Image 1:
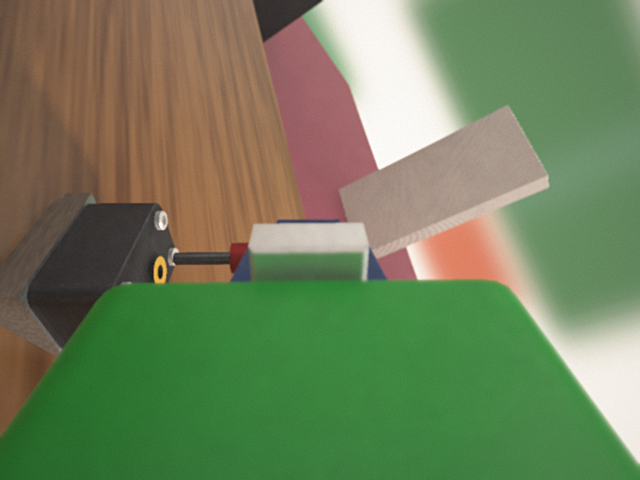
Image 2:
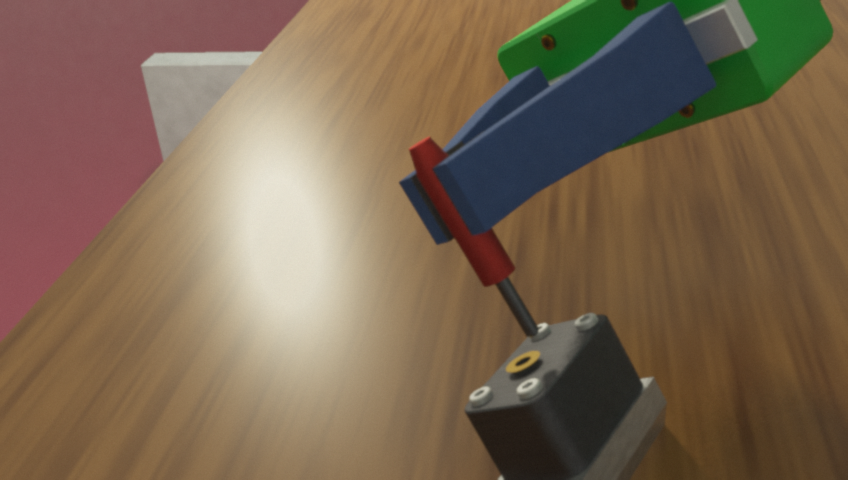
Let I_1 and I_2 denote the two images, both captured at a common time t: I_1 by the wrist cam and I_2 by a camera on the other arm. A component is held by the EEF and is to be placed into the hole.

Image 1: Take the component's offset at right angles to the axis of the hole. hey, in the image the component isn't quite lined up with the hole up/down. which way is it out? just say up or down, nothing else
up
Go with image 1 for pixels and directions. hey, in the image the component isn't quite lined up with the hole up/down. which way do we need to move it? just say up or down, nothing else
down
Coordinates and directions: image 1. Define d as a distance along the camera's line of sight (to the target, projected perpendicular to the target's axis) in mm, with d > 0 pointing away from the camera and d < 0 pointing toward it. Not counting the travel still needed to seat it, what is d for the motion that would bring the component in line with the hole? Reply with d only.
5.8
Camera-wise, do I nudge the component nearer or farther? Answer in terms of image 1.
farther
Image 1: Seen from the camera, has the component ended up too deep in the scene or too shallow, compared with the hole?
Too shallow
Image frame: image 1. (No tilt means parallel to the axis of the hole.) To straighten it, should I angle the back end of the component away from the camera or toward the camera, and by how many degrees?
Toward the camera, 2.1 degrees
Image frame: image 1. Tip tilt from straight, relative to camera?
2.1° toward the camera.
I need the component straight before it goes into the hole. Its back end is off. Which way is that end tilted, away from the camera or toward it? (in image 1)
Away from the camera.
